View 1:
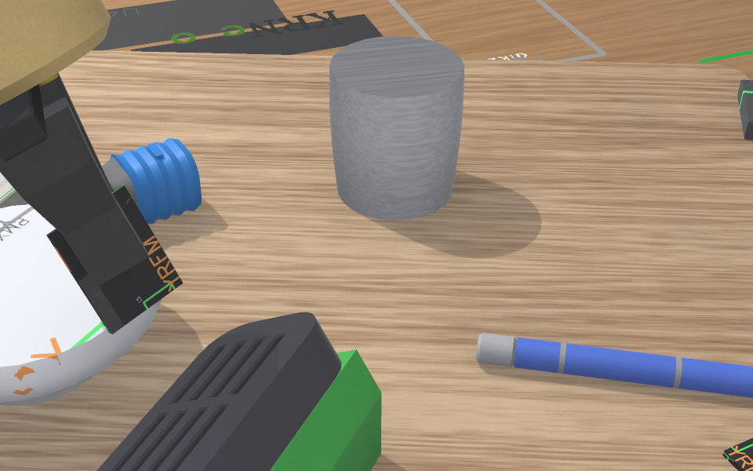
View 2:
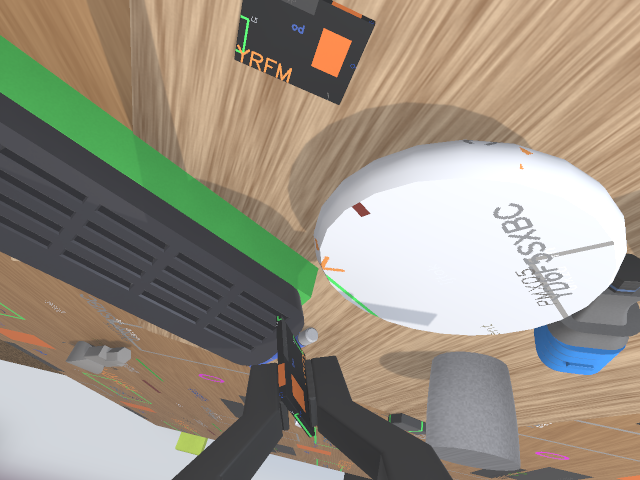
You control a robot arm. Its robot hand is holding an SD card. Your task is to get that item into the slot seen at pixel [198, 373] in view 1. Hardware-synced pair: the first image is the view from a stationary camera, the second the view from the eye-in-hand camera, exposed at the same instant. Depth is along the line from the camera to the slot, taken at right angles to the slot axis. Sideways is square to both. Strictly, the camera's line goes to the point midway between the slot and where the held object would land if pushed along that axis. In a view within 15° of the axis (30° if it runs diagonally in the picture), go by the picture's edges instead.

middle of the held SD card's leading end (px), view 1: [147, 308]
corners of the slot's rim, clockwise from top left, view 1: [219, 346], [225, 345], [177, 401], [170, 402]
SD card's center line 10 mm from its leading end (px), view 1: [128, 278]
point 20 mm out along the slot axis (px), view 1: [160, 314]
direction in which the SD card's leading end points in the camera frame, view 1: [0.42, 0.83, 0.37]
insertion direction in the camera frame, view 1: [0.45, 0.83, 0.34]
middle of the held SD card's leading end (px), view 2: [291, 336]
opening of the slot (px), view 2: [264, 307]
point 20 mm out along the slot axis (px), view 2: [267, 343]
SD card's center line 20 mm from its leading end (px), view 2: [295, 383]
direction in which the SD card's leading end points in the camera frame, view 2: [-0.13, -0.55, 0.82]
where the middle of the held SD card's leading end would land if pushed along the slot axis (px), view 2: [286, 299]
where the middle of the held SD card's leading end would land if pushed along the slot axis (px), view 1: [185, 367]
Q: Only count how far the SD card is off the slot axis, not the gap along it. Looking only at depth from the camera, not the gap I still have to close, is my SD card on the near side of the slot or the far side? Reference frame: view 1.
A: It's on the far side.
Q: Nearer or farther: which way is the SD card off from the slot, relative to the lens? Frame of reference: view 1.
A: Farther
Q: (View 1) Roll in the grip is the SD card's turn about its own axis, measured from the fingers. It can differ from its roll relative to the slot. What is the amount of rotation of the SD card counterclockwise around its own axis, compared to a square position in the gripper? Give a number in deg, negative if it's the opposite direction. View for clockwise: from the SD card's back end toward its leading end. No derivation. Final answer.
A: 18
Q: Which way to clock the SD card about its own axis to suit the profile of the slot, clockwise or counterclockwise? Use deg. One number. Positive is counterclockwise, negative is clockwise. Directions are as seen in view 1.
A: 25
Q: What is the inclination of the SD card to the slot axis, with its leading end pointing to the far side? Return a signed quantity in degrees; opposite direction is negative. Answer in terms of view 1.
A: 2
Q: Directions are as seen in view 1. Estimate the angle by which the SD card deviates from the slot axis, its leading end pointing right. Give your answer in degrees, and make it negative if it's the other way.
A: -1
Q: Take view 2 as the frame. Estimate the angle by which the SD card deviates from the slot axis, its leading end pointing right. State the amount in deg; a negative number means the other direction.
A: 2
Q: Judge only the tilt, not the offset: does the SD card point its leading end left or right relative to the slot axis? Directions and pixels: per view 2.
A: right
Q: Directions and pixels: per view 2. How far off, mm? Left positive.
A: -9 mm
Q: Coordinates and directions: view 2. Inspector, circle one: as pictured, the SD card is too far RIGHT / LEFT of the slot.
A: Right
